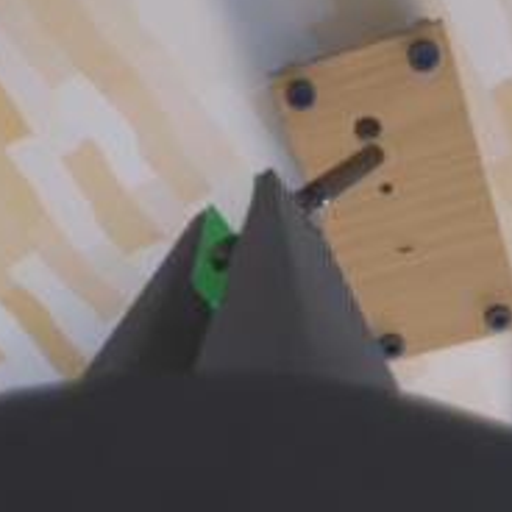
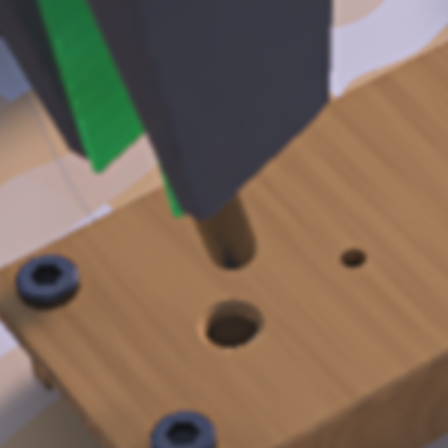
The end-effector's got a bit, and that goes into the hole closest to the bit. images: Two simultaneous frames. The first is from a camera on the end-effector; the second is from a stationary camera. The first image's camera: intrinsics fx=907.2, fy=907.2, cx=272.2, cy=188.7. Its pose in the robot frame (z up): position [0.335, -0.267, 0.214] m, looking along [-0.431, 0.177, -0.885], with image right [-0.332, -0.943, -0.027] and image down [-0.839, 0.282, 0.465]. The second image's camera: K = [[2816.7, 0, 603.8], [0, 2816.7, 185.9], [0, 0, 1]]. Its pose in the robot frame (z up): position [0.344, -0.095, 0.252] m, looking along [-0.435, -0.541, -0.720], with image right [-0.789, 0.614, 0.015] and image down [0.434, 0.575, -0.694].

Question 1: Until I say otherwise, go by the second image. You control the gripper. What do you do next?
Swing the bit's back end 4.5° to the right and 27.0° away from the viewer, pivoting on its leading end. Move the bit 1.0 mm to the left and 1.0 mm toward the viewer. Then guide it straight in.
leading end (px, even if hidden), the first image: (373,155)
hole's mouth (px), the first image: (366,129)
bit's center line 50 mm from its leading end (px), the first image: (248,241)
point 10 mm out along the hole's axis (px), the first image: (369,150)
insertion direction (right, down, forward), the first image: [0.03, -0.47, 0.88]
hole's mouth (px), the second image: (230,324)
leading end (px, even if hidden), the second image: (232,247)
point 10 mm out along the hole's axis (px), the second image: (222,254)
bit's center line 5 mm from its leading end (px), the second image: (226,233)
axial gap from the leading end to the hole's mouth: 9.6 mm
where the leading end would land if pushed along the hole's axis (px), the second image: (240,315)
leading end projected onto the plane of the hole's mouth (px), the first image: (370,134)

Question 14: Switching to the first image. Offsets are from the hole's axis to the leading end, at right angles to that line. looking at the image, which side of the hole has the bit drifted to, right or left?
right
